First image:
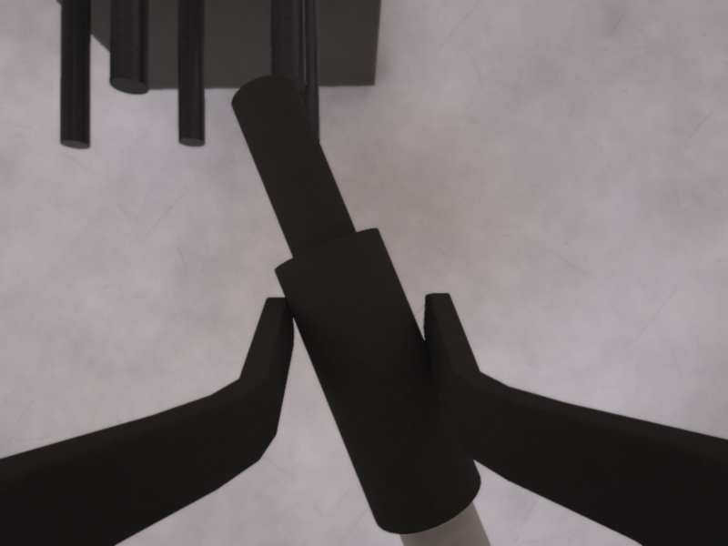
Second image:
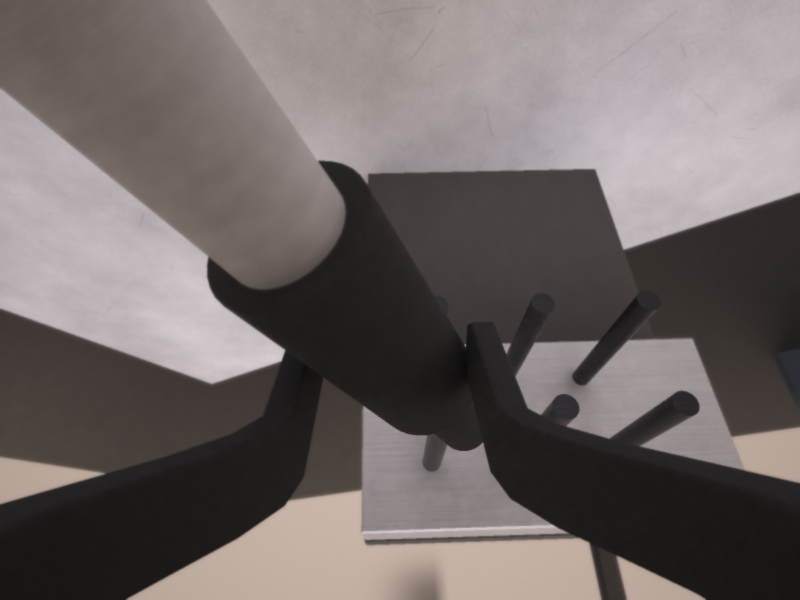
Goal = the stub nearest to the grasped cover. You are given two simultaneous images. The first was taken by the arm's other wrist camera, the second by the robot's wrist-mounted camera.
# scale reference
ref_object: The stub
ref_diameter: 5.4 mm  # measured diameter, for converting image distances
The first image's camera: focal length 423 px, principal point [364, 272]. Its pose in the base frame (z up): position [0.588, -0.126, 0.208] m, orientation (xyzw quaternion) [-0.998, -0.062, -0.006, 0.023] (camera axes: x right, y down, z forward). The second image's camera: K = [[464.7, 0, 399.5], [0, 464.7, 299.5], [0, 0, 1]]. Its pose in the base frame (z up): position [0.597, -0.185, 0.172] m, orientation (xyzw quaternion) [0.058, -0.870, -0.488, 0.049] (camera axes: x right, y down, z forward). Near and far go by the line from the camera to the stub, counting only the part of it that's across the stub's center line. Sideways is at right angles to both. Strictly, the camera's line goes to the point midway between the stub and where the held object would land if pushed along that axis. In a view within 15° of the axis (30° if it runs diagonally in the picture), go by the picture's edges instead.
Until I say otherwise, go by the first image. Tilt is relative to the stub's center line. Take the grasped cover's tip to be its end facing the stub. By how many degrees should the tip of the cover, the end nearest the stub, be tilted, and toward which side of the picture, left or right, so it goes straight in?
21° to the right
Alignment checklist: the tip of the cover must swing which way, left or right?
right
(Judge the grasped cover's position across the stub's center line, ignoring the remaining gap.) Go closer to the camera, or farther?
Farther.
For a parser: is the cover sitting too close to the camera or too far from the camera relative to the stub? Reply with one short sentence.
It is too close to the camera.
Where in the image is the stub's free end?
[288, 83]
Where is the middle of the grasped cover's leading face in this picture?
[263, 94]
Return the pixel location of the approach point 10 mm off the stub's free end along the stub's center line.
[289, 146]
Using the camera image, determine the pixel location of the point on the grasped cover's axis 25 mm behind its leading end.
[327, 251]
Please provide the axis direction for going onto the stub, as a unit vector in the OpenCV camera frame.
[-0.03, -1.00, 0.04]
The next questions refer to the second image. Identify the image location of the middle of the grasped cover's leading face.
[464, 425]
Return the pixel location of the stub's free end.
[445, 410]
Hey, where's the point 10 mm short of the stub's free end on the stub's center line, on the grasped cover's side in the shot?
[449, 392]
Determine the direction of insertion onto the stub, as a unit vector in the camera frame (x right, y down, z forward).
[0.00, 0.52, 0.85]
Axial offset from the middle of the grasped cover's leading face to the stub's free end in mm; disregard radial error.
3.7 mm
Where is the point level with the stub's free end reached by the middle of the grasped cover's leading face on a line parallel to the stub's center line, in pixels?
[462, 430]
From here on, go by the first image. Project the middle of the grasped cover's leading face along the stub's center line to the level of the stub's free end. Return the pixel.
[263, 69]
